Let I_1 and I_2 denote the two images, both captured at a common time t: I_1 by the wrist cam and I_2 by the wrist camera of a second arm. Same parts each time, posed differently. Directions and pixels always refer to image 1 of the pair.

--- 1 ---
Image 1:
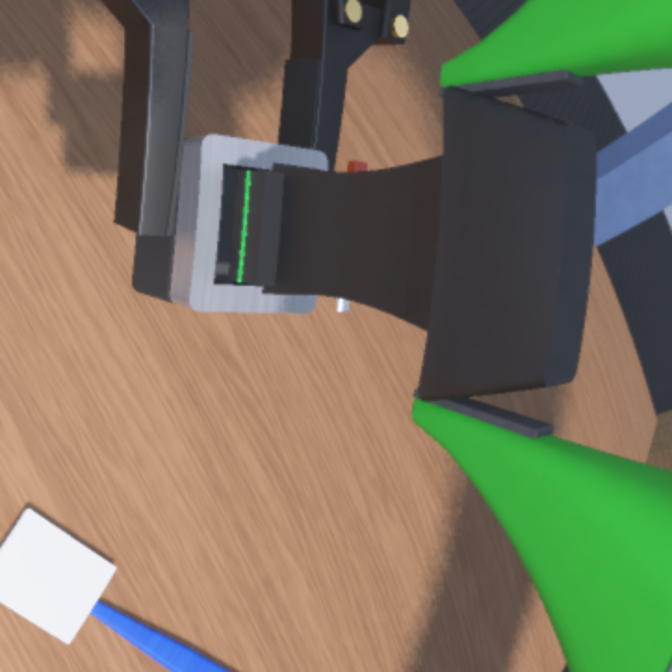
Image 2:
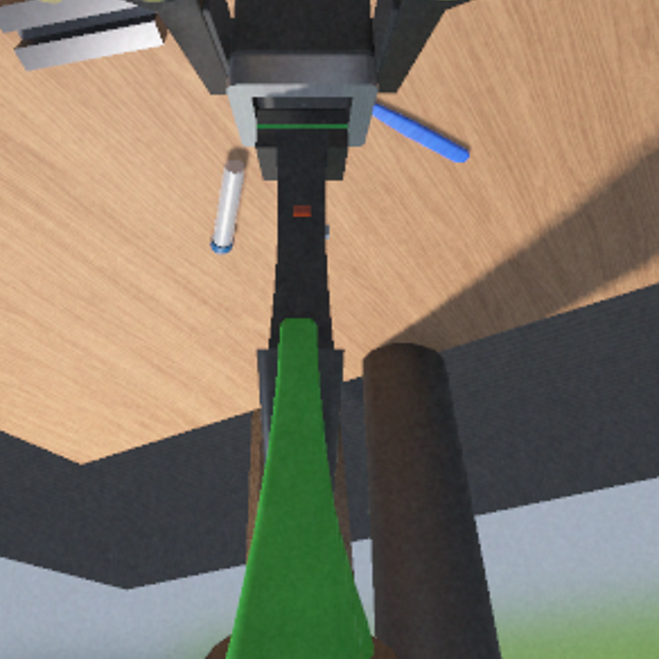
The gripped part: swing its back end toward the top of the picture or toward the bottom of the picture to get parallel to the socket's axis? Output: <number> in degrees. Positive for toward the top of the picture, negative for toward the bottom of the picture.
0.0

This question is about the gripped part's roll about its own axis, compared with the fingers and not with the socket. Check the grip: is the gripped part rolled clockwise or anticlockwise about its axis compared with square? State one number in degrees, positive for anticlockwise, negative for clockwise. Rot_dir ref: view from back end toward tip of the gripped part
0.0

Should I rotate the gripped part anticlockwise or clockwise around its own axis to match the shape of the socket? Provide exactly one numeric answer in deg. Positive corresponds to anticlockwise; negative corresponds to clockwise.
0.0

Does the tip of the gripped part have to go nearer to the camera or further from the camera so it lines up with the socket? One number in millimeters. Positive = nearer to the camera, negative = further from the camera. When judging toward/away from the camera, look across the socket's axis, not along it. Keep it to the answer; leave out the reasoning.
0.0

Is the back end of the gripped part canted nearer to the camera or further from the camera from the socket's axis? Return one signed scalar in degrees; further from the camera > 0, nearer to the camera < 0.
0.0

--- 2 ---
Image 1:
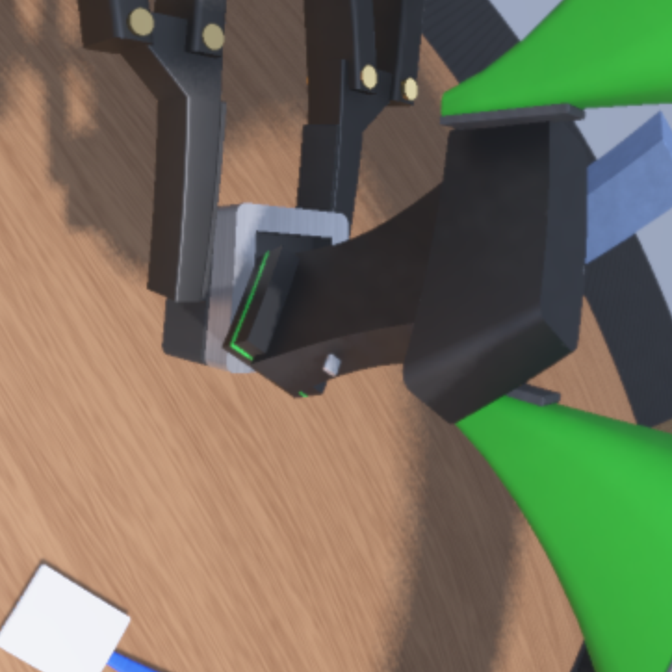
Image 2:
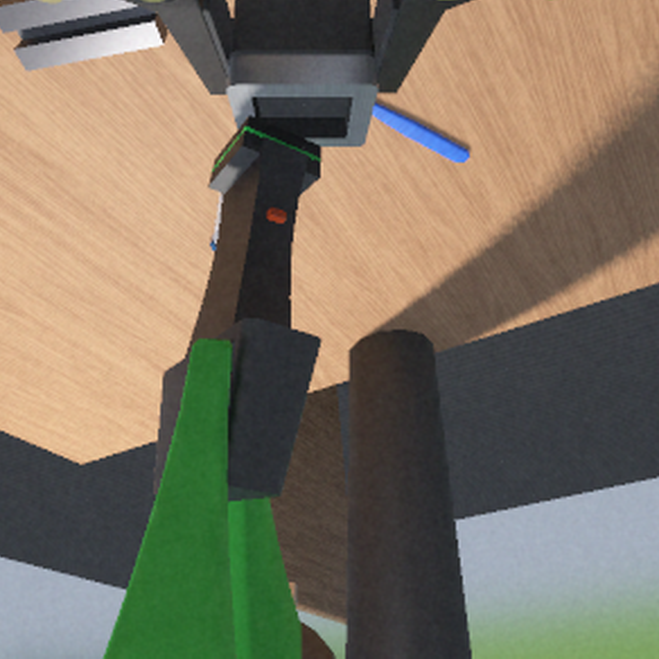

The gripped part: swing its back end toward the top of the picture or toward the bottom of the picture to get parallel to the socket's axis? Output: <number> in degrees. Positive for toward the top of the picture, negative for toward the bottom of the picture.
-14.8

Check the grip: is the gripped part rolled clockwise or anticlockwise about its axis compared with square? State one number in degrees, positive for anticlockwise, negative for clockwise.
-29.4

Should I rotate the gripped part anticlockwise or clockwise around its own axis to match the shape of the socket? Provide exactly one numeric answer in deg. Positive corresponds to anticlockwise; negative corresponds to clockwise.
30.2

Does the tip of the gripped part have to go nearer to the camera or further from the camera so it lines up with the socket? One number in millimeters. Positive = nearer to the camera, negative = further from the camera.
-7.6

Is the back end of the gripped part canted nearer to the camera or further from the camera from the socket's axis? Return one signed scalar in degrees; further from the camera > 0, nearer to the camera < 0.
-5.5

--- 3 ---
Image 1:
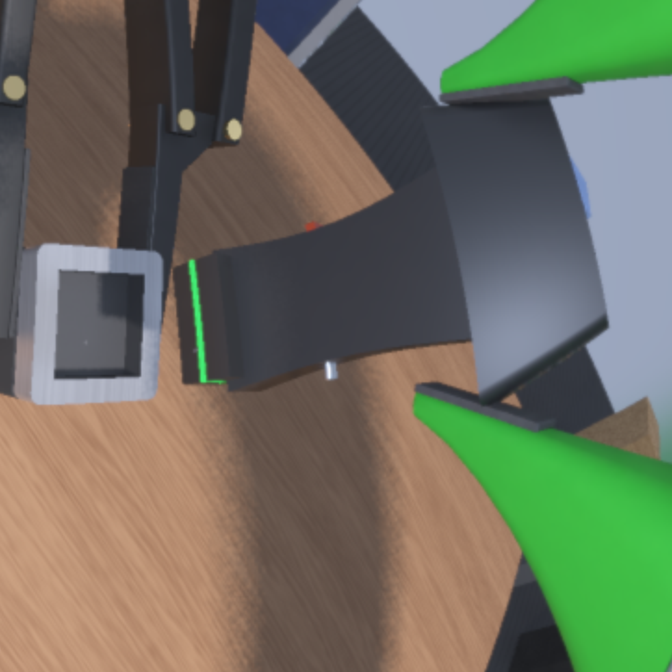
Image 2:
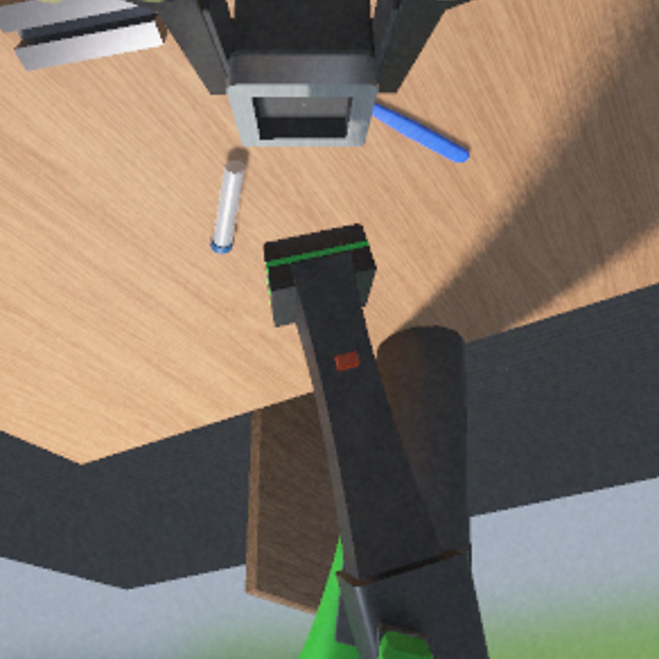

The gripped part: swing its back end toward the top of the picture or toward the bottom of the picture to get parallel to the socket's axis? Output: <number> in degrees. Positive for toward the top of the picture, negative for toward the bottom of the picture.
-12.8

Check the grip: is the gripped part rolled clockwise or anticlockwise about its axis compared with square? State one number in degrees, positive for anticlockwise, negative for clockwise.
-7.2

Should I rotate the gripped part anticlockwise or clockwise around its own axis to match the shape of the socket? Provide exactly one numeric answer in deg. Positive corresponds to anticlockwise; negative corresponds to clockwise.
2.6

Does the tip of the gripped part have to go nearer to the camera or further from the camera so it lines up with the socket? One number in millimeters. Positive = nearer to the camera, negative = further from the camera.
1.7

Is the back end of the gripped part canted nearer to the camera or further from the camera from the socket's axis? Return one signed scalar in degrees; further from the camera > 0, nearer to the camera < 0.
13.1

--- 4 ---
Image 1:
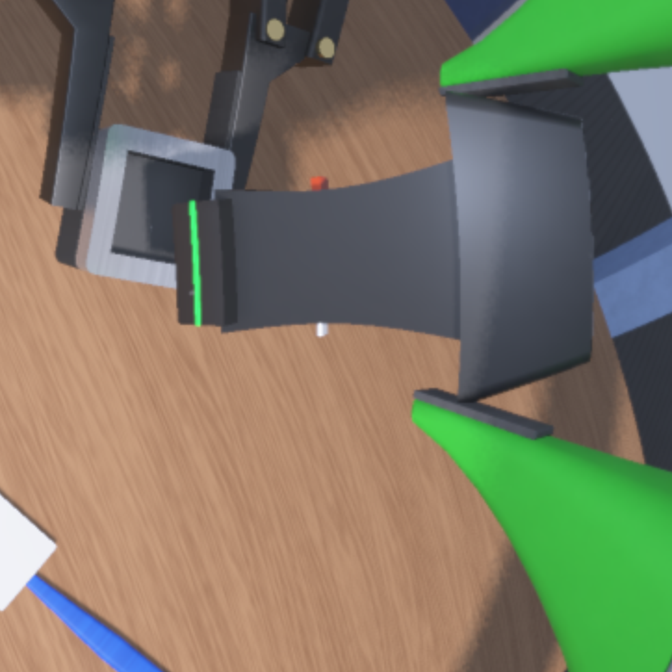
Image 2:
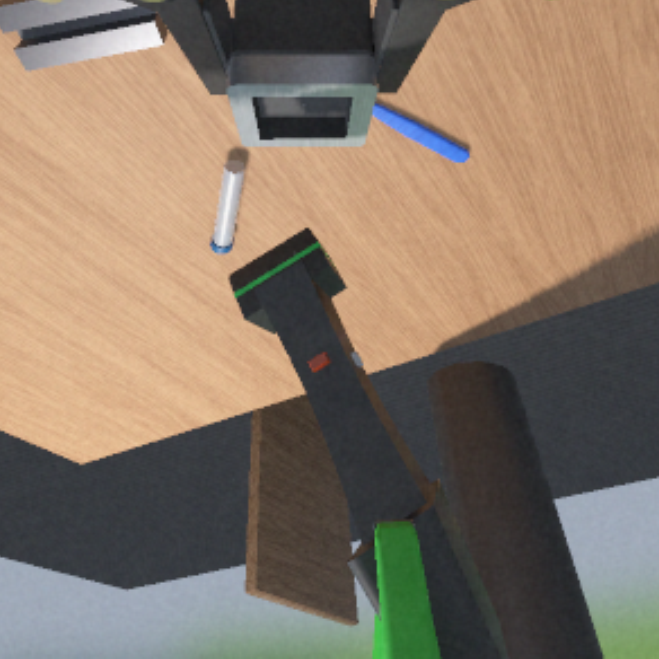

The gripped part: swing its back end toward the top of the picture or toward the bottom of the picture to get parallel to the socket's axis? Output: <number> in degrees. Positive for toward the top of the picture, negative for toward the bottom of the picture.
-7.9

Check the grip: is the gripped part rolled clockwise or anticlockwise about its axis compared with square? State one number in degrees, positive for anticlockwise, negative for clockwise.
4.5

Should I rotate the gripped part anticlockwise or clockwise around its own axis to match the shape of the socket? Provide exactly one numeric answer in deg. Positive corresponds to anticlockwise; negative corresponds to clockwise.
-12.4

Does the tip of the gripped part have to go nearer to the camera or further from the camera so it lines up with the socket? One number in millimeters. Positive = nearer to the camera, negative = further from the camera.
-5.2

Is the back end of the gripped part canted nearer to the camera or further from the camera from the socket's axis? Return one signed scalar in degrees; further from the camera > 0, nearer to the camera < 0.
28.1

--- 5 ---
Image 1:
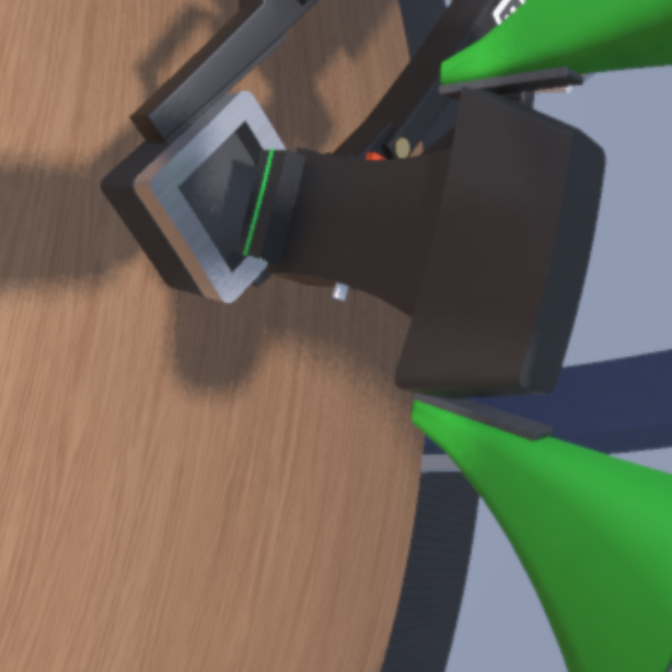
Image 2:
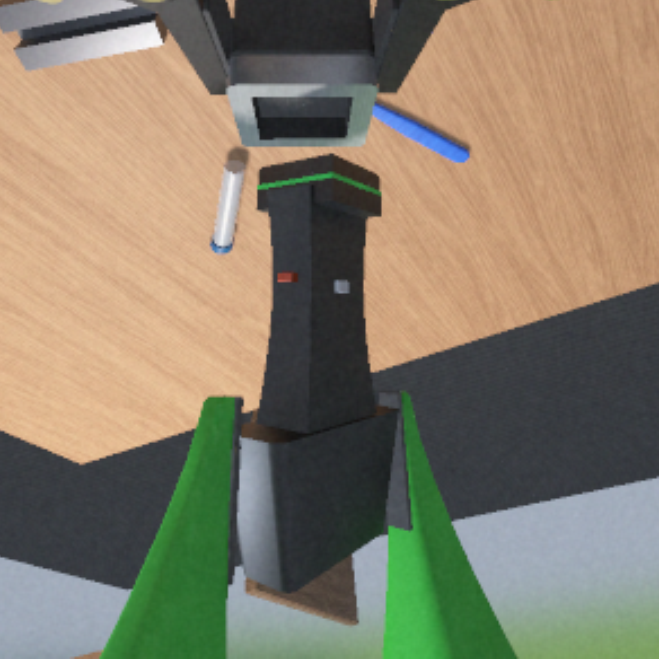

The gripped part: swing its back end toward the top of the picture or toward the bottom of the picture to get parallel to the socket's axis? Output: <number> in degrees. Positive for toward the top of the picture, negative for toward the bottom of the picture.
3.0

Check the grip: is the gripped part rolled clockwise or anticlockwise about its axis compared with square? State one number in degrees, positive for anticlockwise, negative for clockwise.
-11.1

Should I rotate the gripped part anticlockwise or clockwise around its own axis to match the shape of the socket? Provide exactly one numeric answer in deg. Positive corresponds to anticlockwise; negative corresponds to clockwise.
-35.6

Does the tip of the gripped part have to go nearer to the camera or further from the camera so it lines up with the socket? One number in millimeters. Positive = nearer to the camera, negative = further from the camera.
2.3

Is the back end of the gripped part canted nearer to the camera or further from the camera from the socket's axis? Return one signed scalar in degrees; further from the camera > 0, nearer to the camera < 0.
-4.8

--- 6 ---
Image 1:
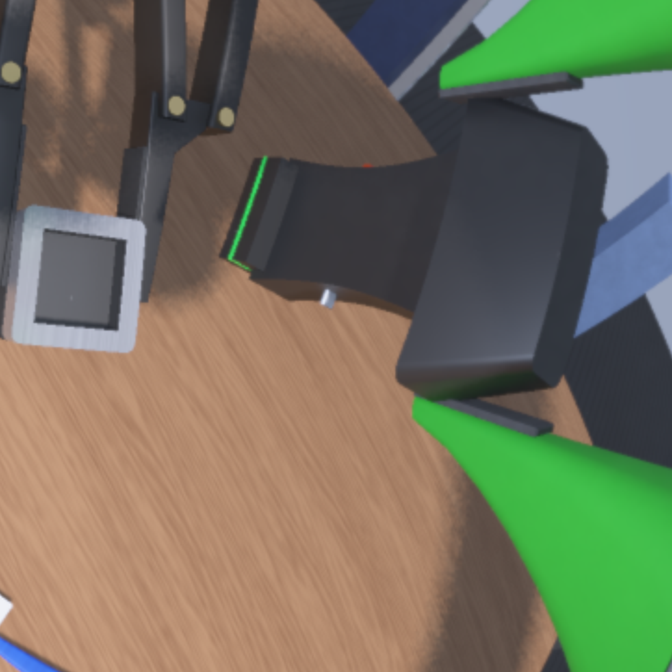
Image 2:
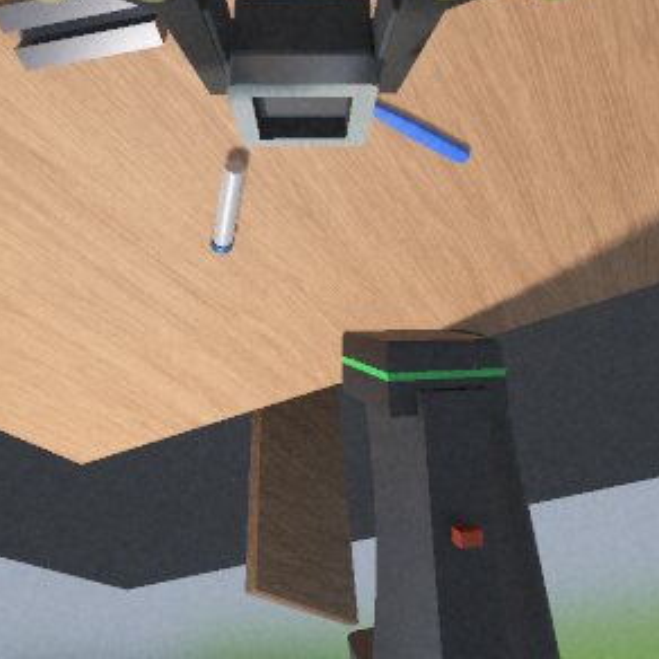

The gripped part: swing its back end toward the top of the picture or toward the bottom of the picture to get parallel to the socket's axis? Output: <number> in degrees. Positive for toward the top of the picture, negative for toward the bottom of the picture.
8.0

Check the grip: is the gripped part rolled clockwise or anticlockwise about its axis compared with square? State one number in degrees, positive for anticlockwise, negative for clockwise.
-19.5

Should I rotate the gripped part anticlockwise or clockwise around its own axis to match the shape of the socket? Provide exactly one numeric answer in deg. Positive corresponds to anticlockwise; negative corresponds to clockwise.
16.2

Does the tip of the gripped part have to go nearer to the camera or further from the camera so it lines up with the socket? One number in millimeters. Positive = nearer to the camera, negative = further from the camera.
19.5

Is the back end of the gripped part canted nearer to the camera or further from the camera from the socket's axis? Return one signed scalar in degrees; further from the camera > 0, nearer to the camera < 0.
-1.6
